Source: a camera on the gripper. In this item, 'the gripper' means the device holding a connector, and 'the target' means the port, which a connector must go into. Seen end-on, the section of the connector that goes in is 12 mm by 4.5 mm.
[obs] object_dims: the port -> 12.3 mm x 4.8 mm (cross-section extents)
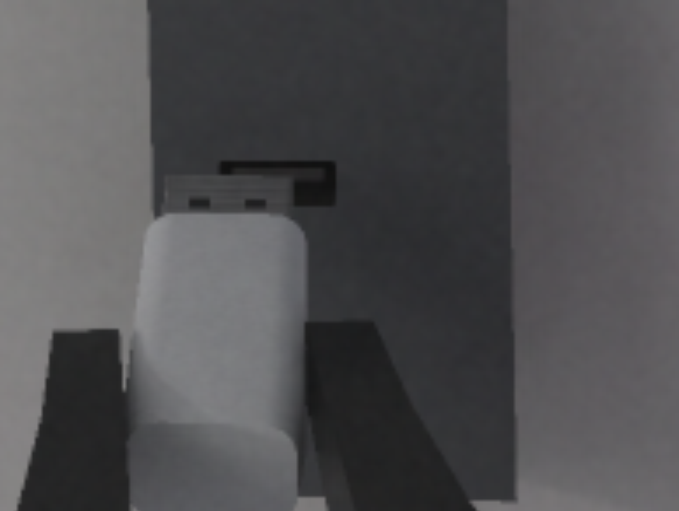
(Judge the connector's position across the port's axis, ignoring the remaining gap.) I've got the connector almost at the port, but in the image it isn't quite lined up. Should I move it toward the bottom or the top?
bottom
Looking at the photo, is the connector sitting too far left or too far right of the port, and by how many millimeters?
Too far left, 3.8 mm
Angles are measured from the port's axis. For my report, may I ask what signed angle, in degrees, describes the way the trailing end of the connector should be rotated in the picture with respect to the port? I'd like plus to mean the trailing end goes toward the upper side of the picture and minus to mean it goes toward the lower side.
+17.5°
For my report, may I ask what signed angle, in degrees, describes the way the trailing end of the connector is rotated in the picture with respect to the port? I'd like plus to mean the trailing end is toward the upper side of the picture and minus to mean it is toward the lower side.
-17.5°
